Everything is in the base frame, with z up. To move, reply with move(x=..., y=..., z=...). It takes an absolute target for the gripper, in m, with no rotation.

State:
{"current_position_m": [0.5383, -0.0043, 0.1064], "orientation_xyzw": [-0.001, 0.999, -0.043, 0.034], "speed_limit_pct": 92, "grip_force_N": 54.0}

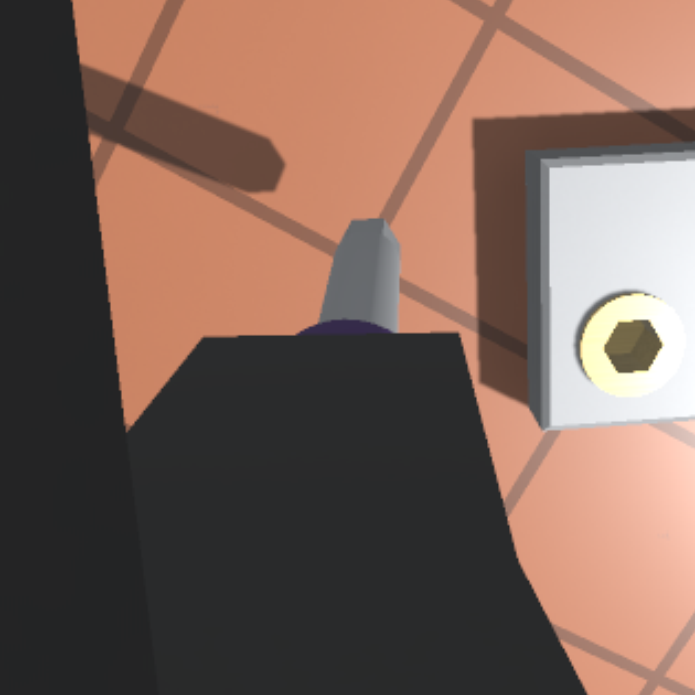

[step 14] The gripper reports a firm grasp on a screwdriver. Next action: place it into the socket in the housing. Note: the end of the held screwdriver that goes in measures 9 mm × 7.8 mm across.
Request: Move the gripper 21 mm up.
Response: move(x=0.5383, y=-0.0043, z=0.1274)
